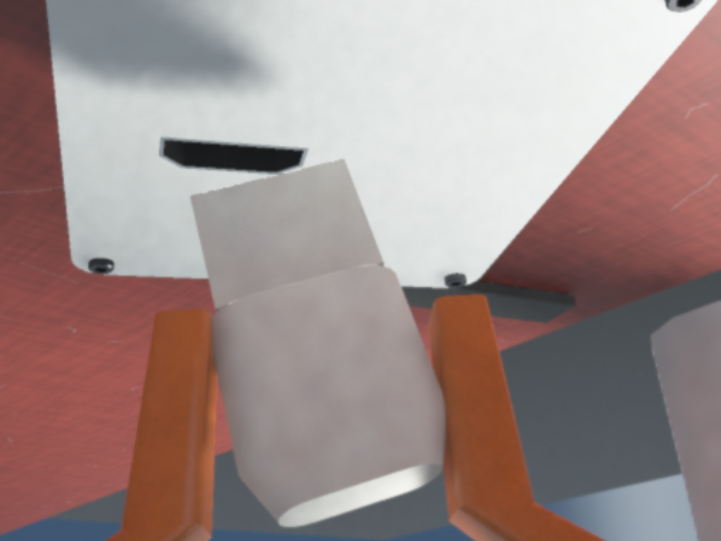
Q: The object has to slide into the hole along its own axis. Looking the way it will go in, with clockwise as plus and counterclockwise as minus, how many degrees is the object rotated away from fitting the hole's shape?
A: -12.3°

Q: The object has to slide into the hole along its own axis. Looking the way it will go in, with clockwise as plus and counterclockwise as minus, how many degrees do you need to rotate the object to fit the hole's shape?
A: +12.3°

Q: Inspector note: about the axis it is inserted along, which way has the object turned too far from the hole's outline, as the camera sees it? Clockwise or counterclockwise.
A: counterclockwise

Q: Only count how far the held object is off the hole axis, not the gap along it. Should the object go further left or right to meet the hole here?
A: left

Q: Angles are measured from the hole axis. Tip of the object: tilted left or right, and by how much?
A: Left by 13.0°

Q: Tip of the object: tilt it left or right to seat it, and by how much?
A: Right by 13.0°

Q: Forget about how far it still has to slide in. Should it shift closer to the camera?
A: No

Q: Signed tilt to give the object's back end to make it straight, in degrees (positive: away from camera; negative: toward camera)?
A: +8.4°

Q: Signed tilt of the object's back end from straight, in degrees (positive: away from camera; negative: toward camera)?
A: -8.4°
